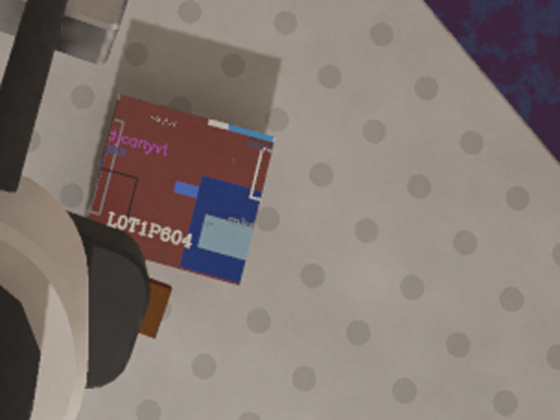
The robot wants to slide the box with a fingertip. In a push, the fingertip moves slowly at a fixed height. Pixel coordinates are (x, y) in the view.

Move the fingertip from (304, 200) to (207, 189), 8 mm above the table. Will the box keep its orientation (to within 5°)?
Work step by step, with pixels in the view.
In the view, it goes mostly left.
The center of mass is at (176, 186).
The push's line passes through the center of mass.
Pushing left, through the center of mass, slides it with almost no turn.
Answer: Yes.
